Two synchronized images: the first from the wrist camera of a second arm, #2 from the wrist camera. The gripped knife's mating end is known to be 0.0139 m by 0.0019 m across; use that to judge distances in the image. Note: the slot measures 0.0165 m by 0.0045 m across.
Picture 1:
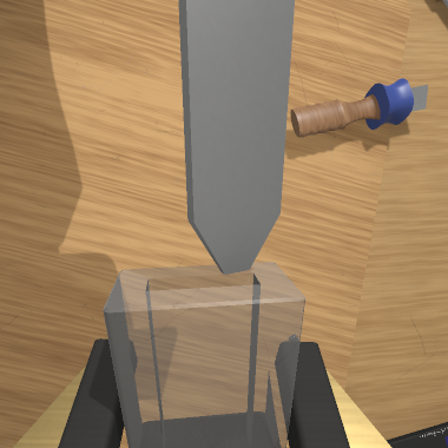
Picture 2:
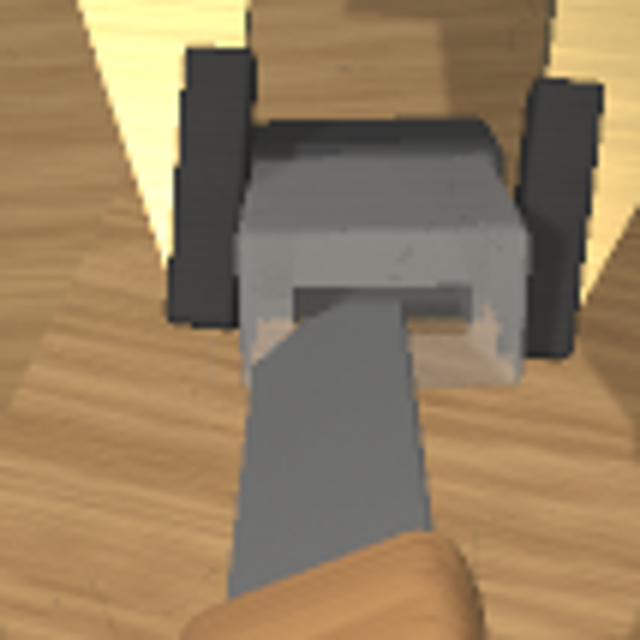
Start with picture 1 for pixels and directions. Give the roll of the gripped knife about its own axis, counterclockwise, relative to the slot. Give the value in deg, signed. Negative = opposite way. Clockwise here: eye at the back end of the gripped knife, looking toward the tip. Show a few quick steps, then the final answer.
Across its tip, its midline runs from (223, 273) to (247, 269)
Matched to the slot, that would run from (221, 272) to (249, 270)
So it's rolled about 22° counterclockwise
Final answer: 22
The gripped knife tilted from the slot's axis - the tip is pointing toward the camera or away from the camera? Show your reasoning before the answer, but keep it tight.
If it were straight, the gripped knife would be seen about 69° from end-on
It's seen about 72° from end-on
Its back end leans 72 - 69 = 3° away from the camera, so its tip points toward the camera
Final answer: toward
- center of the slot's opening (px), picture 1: (202, 281)
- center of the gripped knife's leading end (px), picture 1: (235, 271)
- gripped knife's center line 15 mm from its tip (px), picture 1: (237, 162)
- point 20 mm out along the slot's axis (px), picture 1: (198, 130)
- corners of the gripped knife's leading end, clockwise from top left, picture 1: (221, 272), (245, 268), (249, 270), (224, 274)
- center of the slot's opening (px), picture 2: (382, 311)
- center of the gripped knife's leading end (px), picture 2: (329, 315)
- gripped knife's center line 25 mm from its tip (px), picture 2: (329, 415)
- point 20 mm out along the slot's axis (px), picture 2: (390, 374)
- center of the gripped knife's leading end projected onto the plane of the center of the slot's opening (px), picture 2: (329, 311)
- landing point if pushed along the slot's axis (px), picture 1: (235, 279)
